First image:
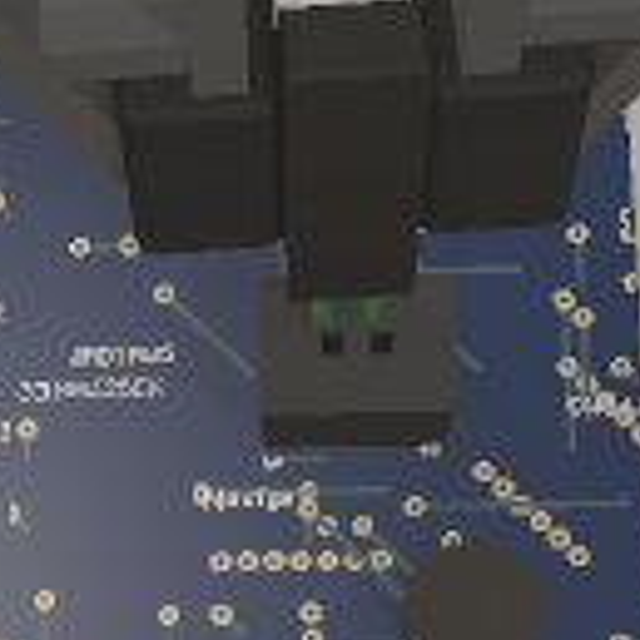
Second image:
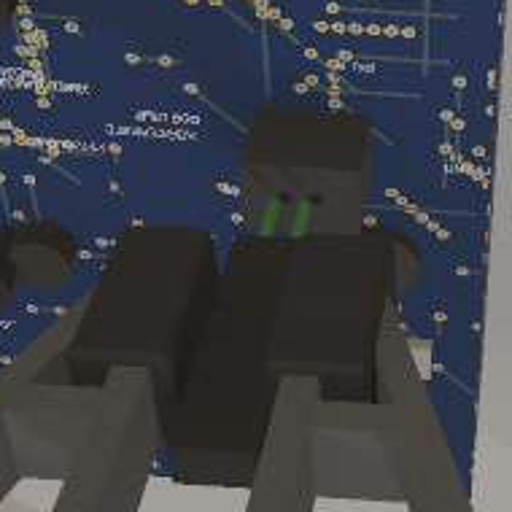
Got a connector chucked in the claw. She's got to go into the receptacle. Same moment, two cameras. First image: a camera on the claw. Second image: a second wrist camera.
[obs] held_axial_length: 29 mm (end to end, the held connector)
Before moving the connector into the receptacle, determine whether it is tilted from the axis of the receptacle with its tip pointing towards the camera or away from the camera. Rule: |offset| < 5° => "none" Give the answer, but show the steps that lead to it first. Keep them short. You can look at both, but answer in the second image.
Tip at (290, 204)
20 mm back along its center line: (240, 377)
If it were straight, that would be at (245, 400)
The difference has a component of 19.6 px towards the camera
At about 8.7 px/mm, that's 19.6 / 8.7 = 2.3 mm
Its tail end leans asin(2.3 / 20) = 7° that way, so its tip points away from the camera
Final answer: away

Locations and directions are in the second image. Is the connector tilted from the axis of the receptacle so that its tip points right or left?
right

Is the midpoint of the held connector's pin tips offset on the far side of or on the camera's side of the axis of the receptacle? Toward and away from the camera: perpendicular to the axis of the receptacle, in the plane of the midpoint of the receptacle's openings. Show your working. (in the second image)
The second image: tip at (290, 204), receptacle at (299, 199)
The first image: tip at (346, 317), receptacle at (356, 342)
Let g be the gap along the axis, d the offset away from the second image's camera, and s the offset to the right in the second image
s ≈ -0.7 mm
In the second image it looks 0.5 mm out along the axis: 0.71 g + 0.7 d = 0.5
In the first image it looks 1.2 mm out along the axis: 0.28 g - 0.96 d - 0.07 s = 1.2
Solving: g = 1.5 mm, d = -0.8 mm
Final answer: camera's side

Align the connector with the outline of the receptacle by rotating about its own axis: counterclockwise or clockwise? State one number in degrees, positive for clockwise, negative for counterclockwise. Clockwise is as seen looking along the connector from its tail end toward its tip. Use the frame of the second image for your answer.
+3
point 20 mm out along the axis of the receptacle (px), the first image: (369, 214)
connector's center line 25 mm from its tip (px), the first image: (353, 80)
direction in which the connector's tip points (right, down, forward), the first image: [0.09, 0.39, 0.92]
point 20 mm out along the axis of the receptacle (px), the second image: (257, 392)
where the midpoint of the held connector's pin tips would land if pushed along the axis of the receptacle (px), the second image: (293, 191)
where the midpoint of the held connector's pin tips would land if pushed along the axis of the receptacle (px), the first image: (346, 325)

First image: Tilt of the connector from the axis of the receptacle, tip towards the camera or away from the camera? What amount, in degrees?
towards, 7°

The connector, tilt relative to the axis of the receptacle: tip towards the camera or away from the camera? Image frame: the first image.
towards

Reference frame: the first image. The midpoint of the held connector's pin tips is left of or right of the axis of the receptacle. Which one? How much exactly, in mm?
left, 0.6 mm

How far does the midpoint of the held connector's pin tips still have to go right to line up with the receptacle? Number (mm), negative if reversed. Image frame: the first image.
+0.6
